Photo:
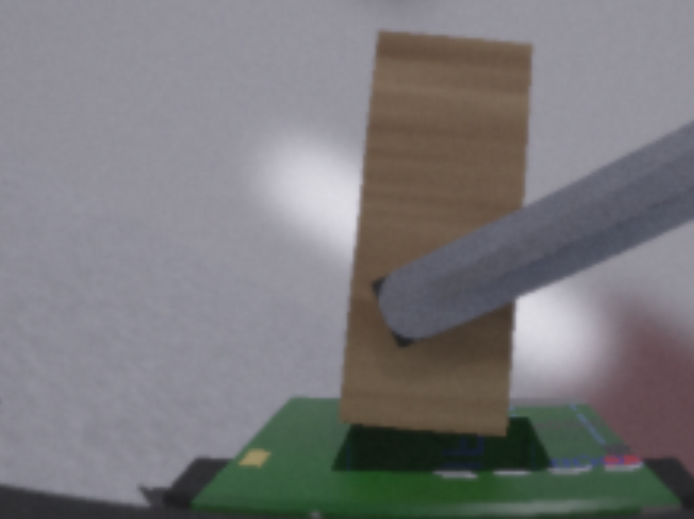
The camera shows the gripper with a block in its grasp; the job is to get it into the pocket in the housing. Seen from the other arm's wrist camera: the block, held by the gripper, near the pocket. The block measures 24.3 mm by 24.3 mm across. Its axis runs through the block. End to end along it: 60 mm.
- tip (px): (422, 419)
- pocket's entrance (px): (442, 441)
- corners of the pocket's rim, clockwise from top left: (354, 417), (528, 417), (555, 469), (329, 470)
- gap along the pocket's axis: 2.6 mm
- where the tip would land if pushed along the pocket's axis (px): (422, 434)
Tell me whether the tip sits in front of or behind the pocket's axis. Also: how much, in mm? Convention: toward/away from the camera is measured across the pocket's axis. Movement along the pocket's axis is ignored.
4.2 mm behind
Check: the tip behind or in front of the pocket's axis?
behind
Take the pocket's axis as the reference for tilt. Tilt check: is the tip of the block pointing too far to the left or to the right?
left
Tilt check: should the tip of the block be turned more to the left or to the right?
right
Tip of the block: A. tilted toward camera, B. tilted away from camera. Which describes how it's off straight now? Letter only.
A
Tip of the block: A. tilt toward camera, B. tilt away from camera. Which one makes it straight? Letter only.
B
